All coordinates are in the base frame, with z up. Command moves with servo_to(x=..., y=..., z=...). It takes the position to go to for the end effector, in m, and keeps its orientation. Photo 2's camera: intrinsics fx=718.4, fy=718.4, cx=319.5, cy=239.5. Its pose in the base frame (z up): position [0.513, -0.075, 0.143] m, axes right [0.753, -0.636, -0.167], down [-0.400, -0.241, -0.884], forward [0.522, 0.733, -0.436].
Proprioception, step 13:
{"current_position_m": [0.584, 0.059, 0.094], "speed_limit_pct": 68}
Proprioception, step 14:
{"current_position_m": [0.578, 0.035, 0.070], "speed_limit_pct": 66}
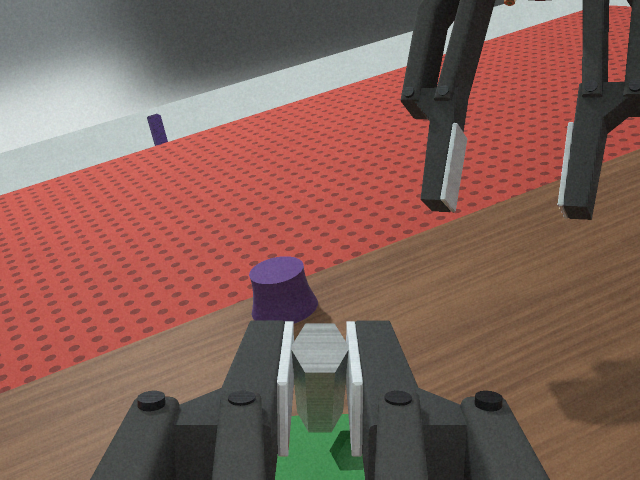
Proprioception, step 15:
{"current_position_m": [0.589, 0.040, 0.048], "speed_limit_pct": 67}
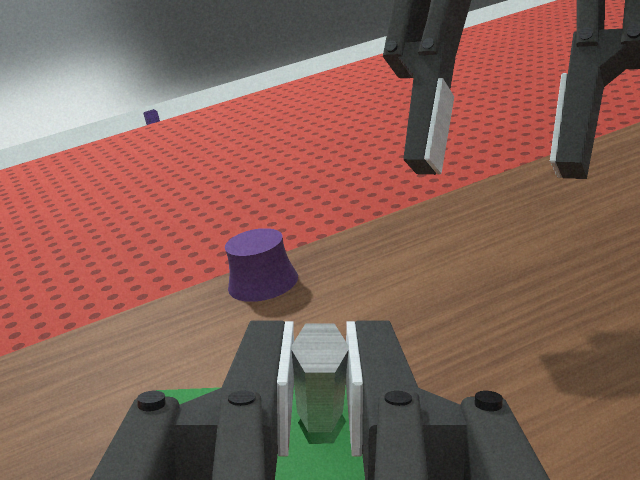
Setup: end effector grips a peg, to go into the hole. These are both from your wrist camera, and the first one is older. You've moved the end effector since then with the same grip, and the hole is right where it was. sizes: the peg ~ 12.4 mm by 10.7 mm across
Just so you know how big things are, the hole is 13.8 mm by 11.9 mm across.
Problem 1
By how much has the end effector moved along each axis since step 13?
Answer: [0.005, -0.019, -0.046]
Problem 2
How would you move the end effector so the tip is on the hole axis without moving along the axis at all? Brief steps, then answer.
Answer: Now at [0.589, 0.040, 0.048]
Move by [-0.001, 0.000, 0.000]
x: 0.589 - 0.001 = 0.588
y: 0.040 + 0.000 = 0.040
z: 0.048 + 0.000 = 0.048
Final answer: servo_to(x=0.588, y=0.040, z=0.048)
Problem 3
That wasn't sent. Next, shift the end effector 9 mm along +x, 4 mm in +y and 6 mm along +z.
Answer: servo_to(x=0.598, y=0.044, z=0.054)
